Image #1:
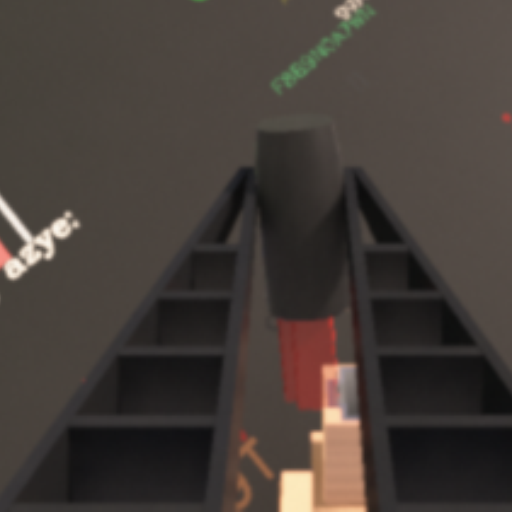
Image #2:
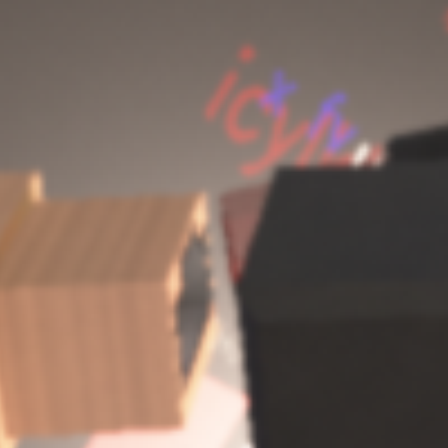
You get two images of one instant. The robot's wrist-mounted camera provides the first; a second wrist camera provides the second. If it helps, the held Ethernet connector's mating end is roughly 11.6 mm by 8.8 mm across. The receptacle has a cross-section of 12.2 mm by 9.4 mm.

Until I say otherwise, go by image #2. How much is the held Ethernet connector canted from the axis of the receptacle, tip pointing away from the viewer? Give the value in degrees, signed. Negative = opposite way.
-8
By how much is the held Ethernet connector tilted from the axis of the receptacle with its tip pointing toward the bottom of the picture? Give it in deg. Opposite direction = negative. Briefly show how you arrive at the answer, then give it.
Tip at [231, 263]
10 mm back along its center line: [345, 236]
If it were straight, that would be at [346, 258]
The difference has a component of 21.9 px toward the top of the picture
At about 11.88 px/mm, that's 21.9 / 11.88 = 1.8 mm
Its rear end leans asin(1.8 / 10) = 10° that way, so its tip points toward the bottom of the picture
Final answer: +10
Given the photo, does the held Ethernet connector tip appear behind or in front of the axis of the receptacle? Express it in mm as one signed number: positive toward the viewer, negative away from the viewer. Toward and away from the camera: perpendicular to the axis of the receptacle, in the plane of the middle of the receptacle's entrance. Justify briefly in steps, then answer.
Image #2: tip at [231, 263], receptacle at [193, 307]
Image #1: tip at [318, 393], receptacle at [366, 393]
Let g be the gap along the axis, d the offset away from image #2's camera, and s the offset downward in image #2
s ≈ -3.7 mm
In image #2 it looks 3.1 mm out along the axis: 0.98 g + 0.21 d = 3.1
In image #1 it looks -8.0 mm across the axis (right is positive): 0.45 d + 0.89 s = -8.0
Solving: g = 5.4 mm, d = -10.5 mm
Final answer: +10.5
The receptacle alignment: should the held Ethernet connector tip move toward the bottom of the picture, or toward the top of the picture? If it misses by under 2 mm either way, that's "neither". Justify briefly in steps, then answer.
Tip at [231, 263], receptacle at [193, 307]
Gap along the axis ≈ 5.5 mm
Pushed straight in, it lands at [168, 266]
Its miss has a component of 43.0 px toward the top of the picture
Scale that way ≈ 11.7 px/mm
Offset = 43.0 / 11.7 = 3.7 mm
Final answer: Down
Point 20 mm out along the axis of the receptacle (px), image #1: [367, 292]
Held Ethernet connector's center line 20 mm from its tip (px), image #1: [307, 275]
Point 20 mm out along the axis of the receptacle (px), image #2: [411, 298]
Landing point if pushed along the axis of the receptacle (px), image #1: [318, 421]
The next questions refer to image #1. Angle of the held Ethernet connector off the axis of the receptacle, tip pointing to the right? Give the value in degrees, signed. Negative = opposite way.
+6
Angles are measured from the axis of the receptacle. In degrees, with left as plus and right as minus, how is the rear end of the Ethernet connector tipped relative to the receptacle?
+6°
